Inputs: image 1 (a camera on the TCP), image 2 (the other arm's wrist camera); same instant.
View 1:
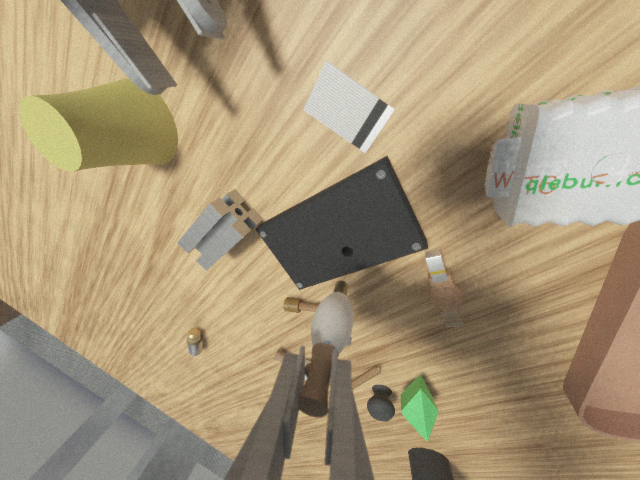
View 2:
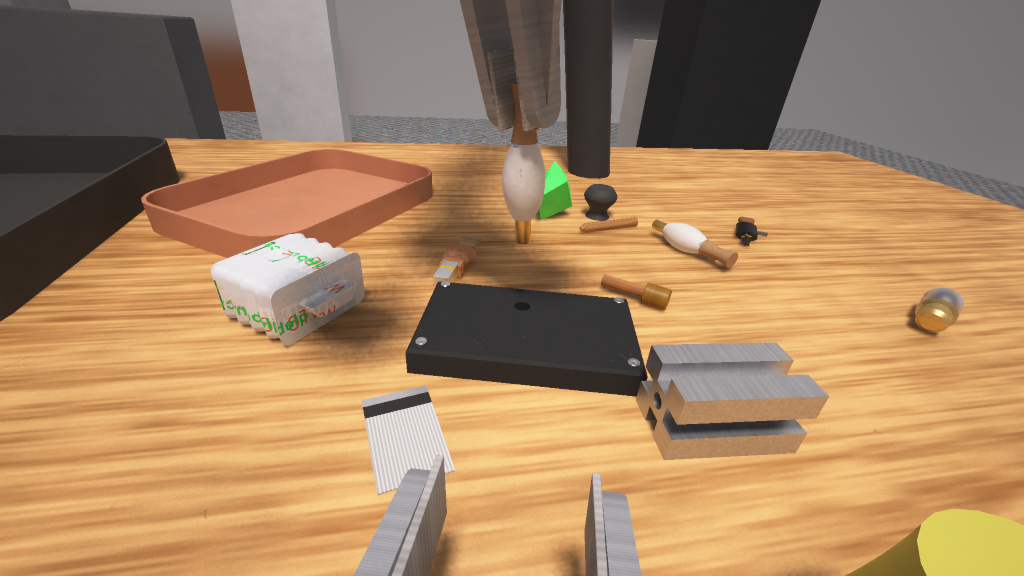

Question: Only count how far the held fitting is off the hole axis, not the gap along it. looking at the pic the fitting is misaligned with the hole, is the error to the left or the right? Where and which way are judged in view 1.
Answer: to the right

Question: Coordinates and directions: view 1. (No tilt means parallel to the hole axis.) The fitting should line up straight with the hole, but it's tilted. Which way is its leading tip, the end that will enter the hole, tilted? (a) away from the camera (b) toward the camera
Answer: a

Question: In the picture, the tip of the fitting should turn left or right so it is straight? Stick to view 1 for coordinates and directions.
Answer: right

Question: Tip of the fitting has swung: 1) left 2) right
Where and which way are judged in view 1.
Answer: 1
